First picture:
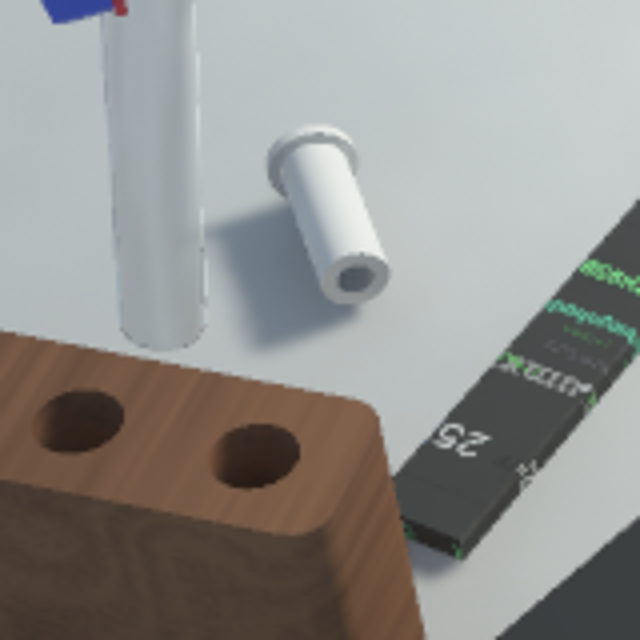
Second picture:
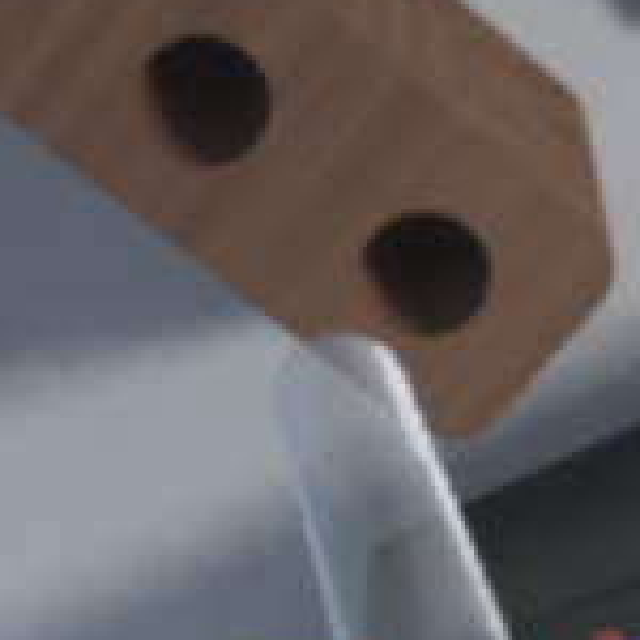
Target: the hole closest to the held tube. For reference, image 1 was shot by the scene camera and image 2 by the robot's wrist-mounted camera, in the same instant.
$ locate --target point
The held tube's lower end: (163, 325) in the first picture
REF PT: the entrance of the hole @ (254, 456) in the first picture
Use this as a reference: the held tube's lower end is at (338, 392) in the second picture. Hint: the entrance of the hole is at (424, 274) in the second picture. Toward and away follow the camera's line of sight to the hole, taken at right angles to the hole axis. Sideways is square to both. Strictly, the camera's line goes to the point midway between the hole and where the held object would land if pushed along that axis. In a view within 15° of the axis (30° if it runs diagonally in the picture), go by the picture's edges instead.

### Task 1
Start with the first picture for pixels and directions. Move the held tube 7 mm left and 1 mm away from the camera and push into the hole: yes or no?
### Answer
No. That move goes the wrong way. Tilt the held tube's tail end 9° left, pivoting on its tip. Move the held tube 7 mm right and 1 mm away from the camera. Then slide it straight in.
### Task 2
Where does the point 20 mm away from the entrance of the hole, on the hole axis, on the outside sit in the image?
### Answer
(227, 351)
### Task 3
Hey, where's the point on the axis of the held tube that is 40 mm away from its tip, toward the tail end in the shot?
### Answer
(150, 78)
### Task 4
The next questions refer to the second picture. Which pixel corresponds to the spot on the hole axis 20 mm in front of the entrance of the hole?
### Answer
(424, 352)
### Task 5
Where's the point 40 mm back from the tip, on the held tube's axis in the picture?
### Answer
(411, 614)
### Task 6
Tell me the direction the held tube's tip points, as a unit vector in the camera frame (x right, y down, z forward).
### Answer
[-0.16, -0.38, 0.91]
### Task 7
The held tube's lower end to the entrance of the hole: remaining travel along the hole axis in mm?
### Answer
28 mm
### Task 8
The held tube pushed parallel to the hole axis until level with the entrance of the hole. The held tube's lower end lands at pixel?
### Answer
(348, 278)
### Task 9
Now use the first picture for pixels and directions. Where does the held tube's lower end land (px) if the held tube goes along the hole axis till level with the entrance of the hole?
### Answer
(204, 473)
